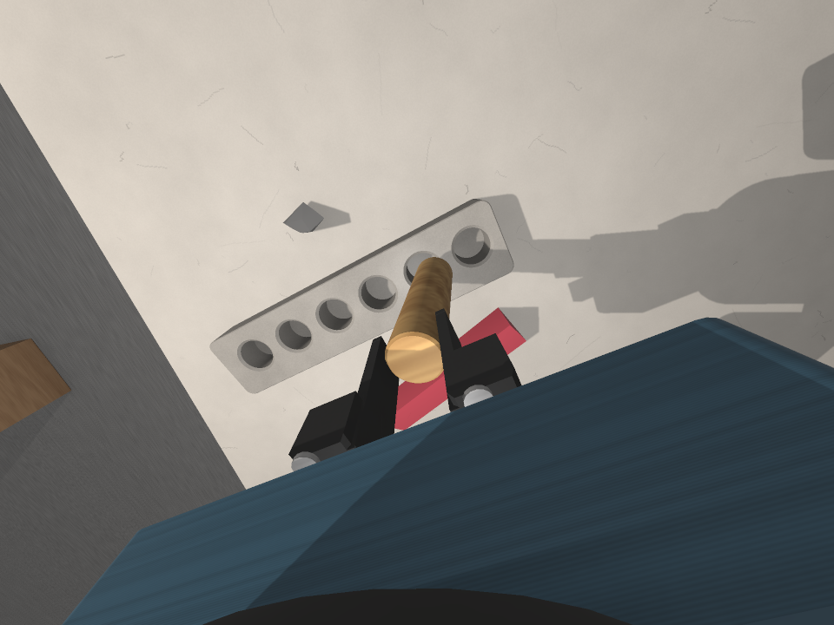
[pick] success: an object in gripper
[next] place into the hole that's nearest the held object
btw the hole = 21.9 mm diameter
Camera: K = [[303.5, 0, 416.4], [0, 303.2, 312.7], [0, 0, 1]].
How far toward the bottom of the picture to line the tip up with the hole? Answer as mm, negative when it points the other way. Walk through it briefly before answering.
Tip at (434, 273), hole at (423, 271)
Gap along the axis ≈ 14.0 mm
Pushed straight in, it lands at (433, 267)
Its miss has a component of 3.4 px toward the top of the picture
Scale that way ≈ 1.6 px/mm
Offset = 3.4 / 1.6 = 2.1 mm
So: 2.1

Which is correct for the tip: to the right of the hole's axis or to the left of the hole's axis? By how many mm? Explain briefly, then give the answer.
Tip at (434, 273), hole at (423, 271)
Gap along the axis ≈ 14.0 mm
Pushed straight in, it lands at (433, 267)
Its miss has a component of 9.5 px to the right
Scale that way ≈ 1.64 px/mm
Offset = 9.5 / 1.64 = 5.8 mm
So: Right, 5.8 mm

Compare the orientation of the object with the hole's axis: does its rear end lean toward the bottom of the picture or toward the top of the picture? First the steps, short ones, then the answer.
Tip at (434, 273)
50 mm back along its center line: (425, 313)
If it were straight, that would be at (441, 305)
The difference has a component of 8.4 px toward the bottom of the picture
At about 2.22 px/mm, that's 8.4 / 2.22 = 3.8 mm
Its rear end leans asin(3.8 / 50) = 4° that way, so its tip points toward the top of the picture
So: Down

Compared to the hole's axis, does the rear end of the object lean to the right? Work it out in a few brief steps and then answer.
Tip at (434, 273)
50 mm back along its center line: (425, 313)
If it were straight, that would be at (441, 305)
The difference has a component of 15.4 px to the left
At about 2.39 px/mm, that's 15.4 / 2.39 = 6.4 mm
Its rear end leans asin(6.4 / 50) = 7° that way, so its tip points to the right
So: No

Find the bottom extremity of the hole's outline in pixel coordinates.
(423, 288)

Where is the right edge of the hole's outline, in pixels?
(441, 271)

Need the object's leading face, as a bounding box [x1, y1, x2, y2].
[418, 258, 450, 288]

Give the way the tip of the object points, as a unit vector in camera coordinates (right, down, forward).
[0.13, -0.45, 0.88]

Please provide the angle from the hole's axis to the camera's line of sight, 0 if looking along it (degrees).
15°

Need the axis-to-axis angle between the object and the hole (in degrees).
9°

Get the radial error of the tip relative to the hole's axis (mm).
6.2 mm
